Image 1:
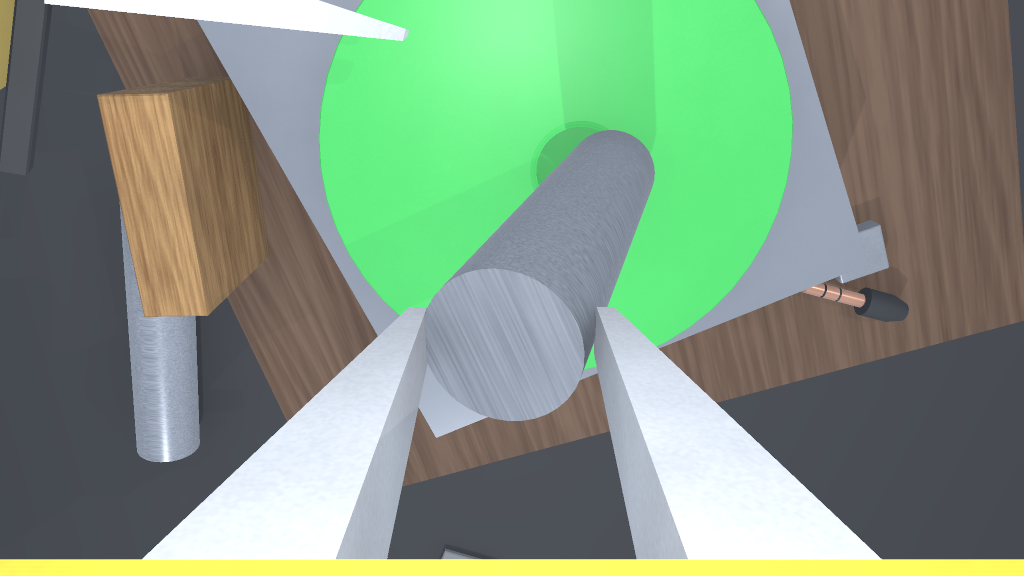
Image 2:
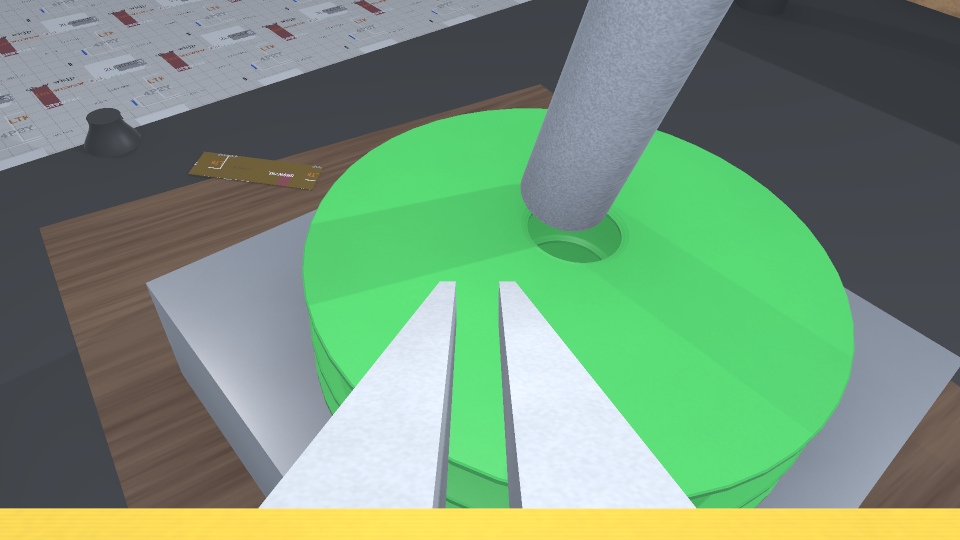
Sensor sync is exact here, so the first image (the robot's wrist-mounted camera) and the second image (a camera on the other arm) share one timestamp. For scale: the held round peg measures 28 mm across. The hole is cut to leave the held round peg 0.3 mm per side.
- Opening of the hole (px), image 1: x=579, y=171
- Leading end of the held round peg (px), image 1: x=610, y=173
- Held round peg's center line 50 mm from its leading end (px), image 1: x=583, y=217
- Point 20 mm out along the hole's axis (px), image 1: x=585, y=184
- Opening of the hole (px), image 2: x=574, y=227
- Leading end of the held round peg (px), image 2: x=565, y=193
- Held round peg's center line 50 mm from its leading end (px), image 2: x=625, y=67
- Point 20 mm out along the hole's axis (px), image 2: x=587, y=173
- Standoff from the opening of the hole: 5.8 mm
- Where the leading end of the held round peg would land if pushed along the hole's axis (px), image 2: x=561, y=208
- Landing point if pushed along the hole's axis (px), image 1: x=608, y=170

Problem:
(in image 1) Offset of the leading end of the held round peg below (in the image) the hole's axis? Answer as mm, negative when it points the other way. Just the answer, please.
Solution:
-0.4

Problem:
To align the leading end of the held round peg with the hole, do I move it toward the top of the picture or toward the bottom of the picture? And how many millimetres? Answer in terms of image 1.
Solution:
Down, 0.4 mm

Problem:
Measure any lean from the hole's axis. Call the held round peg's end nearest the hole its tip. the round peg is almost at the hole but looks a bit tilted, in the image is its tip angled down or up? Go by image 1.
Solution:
its tip is angled up.

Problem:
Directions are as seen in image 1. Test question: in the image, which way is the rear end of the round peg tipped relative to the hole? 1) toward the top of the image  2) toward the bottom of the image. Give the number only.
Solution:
2
